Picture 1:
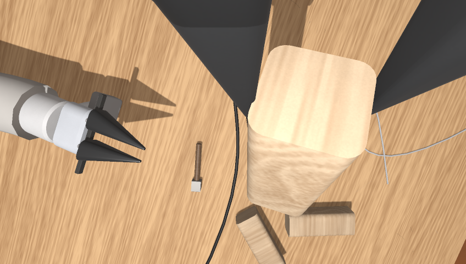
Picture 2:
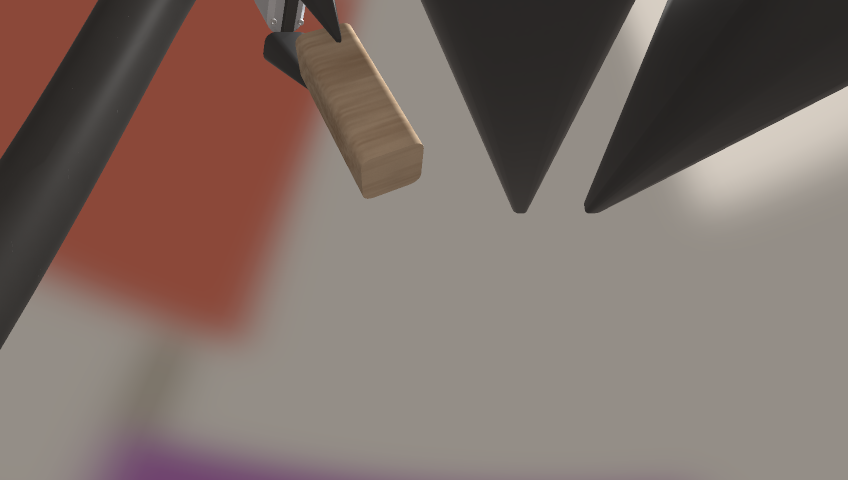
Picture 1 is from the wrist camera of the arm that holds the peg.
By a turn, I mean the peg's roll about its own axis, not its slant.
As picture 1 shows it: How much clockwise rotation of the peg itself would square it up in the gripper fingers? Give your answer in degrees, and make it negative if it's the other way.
-18

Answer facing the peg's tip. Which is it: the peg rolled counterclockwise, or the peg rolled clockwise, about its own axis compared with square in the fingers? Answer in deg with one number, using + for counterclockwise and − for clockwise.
18

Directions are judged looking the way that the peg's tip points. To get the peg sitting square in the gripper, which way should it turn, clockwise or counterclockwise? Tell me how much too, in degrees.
18° counterclockwise

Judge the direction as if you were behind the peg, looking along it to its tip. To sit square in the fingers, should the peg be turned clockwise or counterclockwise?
Counterclockwise
